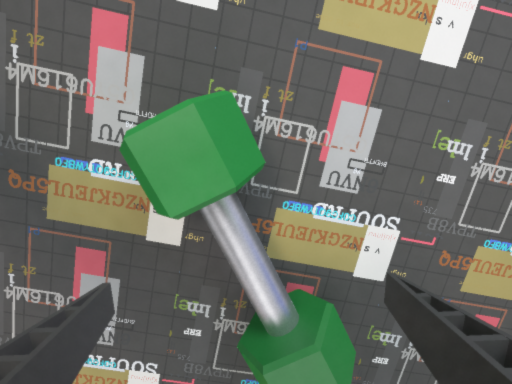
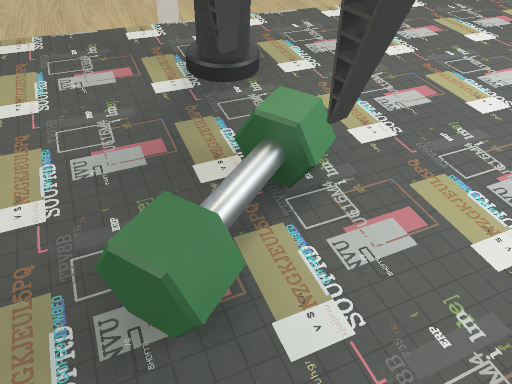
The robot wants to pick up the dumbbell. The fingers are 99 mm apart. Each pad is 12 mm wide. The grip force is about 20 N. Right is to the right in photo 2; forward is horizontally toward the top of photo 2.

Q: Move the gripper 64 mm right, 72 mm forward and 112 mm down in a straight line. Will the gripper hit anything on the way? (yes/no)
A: yes
